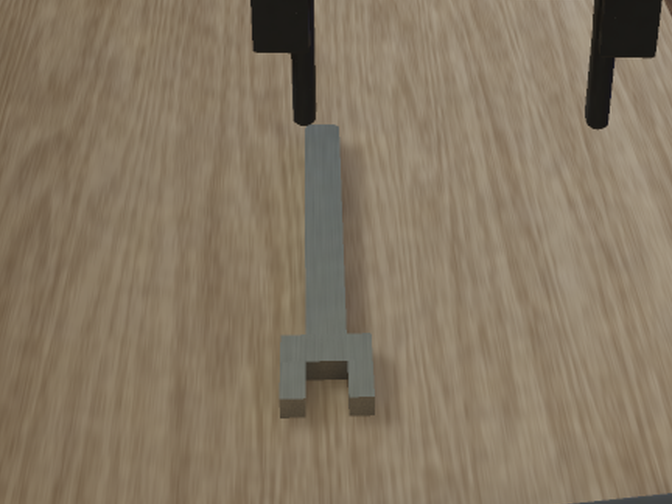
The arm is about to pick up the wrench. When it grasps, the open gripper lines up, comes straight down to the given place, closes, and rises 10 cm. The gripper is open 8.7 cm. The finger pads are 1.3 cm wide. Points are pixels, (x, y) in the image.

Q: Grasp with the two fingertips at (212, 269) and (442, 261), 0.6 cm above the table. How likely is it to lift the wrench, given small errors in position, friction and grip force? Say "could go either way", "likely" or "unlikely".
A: could go either way
